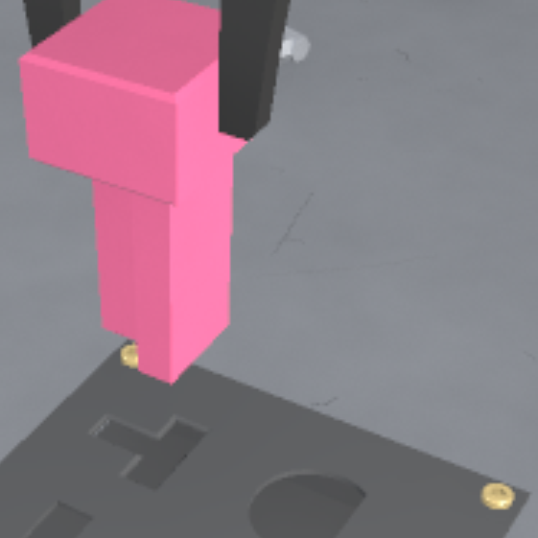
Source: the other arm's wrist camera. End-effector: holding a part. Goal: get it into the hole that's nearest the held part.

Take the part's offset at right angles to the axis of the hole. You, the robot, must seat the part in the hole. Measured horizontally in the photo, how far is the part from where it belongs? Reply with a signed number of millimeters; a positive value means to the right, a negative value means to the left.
+4 mm
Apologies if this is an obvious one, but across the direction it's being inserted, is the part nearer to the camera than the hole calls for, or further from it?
nearer
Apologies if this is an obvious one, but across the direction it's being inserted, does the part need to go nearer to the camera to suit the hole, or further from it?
further
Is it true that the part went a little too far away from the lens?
No
